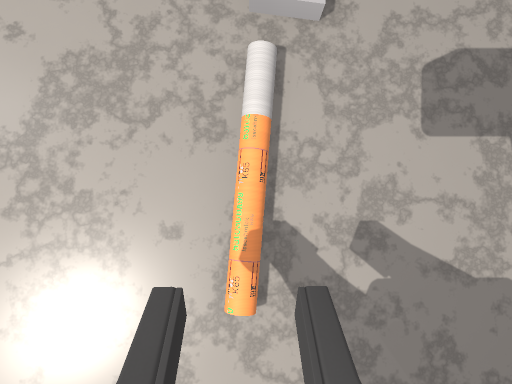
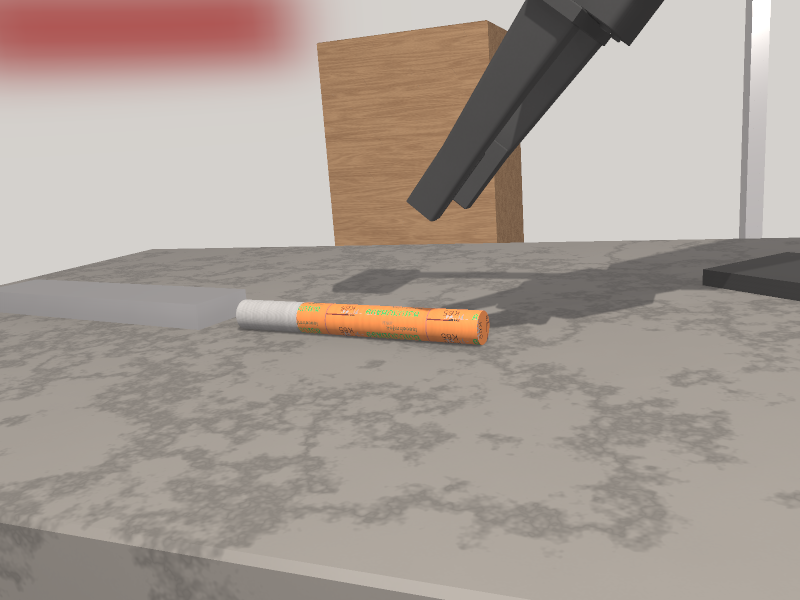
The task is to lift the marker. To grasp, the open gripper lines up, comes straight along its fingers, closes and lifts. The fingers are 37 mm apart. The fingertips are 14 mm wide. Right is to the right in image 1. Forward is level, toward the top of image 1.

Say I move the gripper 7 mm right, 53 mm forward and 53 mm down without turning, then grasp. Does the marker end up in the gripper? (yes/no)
yes

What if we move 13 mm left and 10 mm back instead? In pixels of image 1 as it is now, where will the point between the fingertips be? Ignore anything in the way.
(202, 332)

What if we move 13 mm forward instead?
(241, 261)
